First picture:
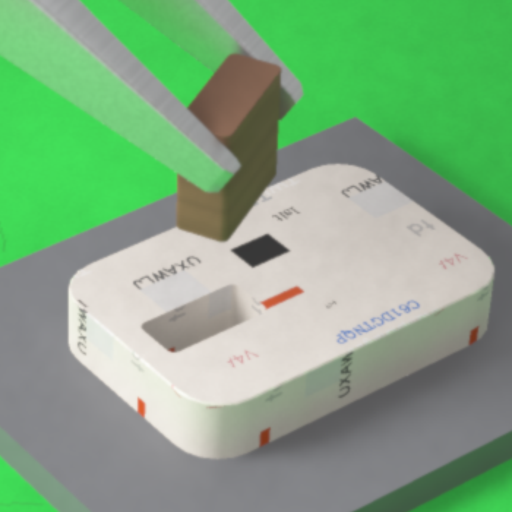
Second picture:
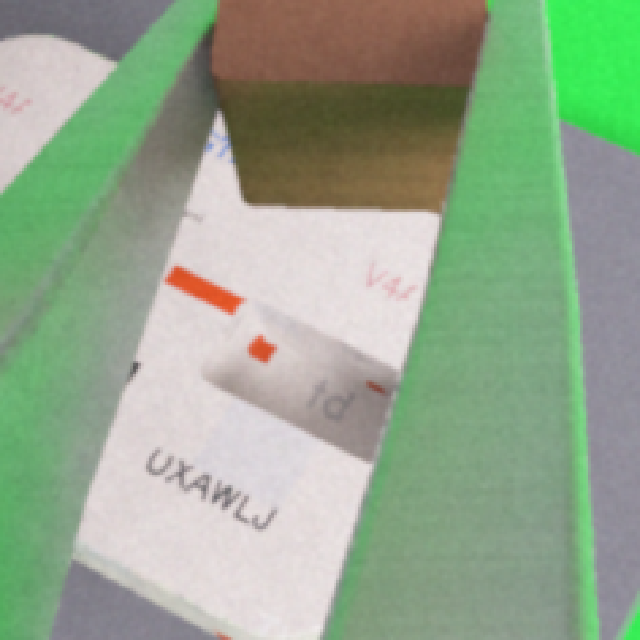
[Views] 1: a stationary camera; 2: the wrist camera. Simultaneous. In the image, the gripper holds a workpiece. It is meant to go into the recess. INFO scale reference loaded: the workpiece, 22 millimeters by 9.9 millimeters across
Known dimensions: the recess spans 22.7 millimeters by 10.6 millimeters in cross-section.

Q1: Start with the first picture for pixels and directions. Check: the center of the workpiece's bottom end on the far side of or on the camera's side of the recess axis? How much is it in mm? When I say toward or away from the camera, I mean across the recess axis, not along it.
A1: Camera's side, 11.6 mm
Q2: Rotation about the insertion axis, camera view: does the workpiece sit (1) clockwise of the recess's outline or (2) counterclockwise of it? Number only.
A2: 2
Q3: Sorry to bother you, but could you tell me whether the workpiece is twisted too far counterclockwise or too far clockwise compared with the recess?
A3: Counterclockwise
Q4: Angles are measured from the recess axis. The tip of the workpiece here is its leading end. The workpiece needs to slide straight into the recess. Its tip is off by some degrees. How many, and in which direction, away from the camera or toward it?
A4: 3 degrees, away from the camera.
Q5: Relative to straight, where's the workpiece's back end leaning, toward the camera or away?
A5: It's leaning toward the camera.
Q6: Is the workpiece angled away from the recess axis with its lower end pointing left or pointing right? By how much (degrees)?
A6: Right, 1°
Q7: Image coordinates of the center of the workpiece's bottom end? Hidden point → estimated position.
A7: (226, 199)
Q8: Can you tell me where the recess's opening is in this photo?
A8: (203, 317)
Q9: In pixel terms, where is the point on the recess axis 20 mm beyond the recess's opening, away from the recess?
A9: (207, 230)
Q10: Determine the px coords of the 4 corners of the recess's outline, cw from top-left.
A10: (137, 325), (234, 282), (269, 310), (172, 354)
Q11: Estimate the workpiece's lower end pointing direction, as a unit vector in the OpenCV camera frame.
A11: [0.02, 0.73, 0.69]
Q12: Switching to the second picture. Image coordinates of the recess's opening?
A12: (310, 379)
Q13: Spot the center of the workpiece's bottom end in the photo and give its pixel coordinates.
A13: (365, 163)
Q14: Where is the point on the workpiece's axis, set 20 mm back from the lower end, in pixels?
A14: (352, 47)
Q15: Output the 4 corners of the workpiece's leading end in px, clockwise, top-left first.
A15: (250, 112), (487, 120), (484, 214), (239, 207)
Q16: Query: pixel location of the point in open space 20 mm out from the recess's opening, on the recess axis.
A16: (281, 303)
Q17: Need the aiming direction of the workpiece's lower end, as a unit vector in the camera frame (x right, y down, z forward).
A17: [-0.07, 0.48, 0.87]
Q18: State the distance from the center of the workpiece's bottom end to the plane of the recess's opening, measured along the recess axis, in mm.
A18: 35.2 mm
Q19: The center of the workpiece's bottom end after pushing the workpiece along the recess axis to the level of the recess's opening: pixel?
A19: (403, 315)
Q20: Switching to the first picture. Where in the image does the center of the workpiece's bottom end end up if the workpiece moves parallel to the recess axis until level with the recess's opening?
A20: (218, 357)
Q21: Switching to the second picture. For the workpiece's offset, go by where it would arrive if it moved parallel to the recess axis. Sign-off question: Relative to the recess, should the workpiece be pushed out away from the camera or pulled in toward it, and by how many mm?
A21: In toward the camera, 3.8 mm
